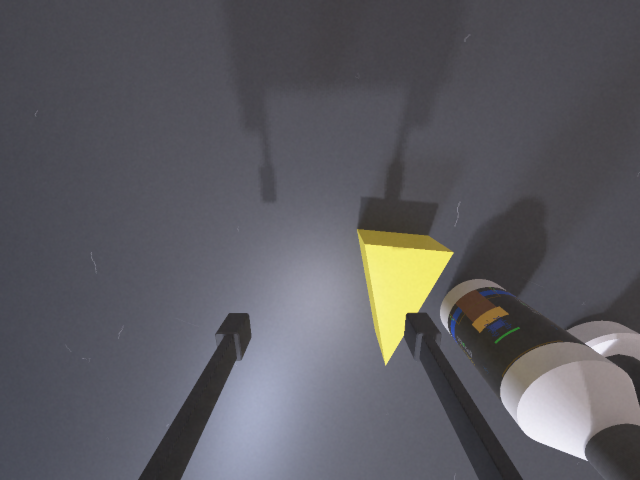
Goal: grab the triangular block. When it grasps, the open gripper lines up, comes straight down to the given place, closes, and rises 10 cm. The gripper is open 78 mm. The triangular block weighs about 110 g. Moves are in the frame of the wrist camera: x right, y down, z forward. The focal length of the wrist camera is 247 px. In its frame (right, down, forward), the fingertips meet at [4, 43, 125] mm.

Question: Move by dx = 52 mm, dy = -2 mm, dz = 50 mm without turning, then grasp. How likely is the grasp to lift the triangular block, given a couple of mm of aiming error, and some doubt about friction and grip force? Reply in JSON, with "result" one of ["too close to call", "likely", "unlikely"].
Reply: {"result": "too close to call"}
